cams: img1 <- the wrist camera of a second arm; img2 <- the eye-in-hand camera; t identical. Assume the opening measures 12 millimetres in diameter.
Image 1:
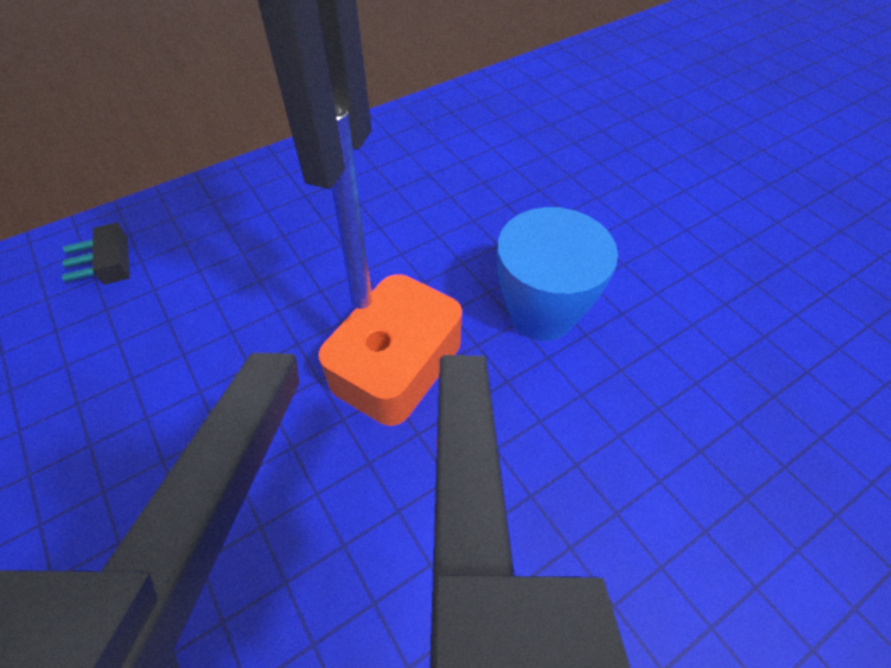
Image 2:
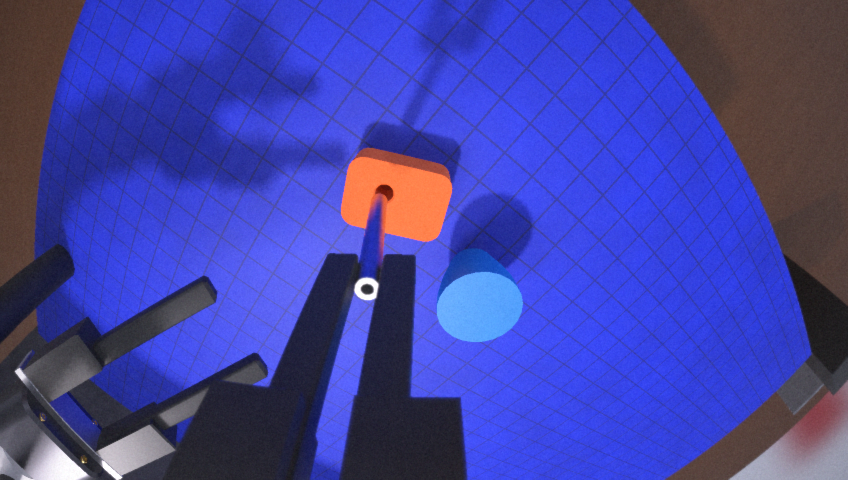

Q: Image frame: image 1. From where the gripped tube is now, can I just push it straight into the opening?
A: Not yet. Swing the gripped tube's tail end 3° towards the camera, pivoting on its leading end. Move the gripped tube 4 mm right and 3 mm towards the camera. Then slide it straight in.
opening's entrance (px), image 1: [377, 339]
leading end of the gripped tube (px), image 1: [361, 301]
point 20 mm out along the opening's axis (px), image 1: [373, 315]
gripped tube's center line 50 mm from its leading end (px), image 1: [348, 211]
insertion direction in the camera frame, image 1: [0.00, 0.58, 0.81]
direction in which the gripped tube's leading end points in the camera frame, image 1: [-0.02, 0.63, 0.78]
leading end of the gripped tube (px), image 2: [379, 201]
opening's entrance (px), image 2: [384, 193]
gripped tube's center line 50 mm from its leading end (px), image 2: [373, 239]
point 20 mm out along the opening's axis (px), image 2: [380, 204]
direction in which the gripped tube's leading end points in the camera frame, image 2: [-0.06, -0.43, 0.90]
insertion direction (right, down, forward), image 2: [0.01, -0.44, 0.90]
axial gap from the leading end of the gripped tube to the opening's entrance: 28 mm
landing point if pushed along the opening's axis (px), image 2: [384, 186]
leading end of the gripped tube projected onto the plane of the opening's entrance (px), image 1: [368, 336]
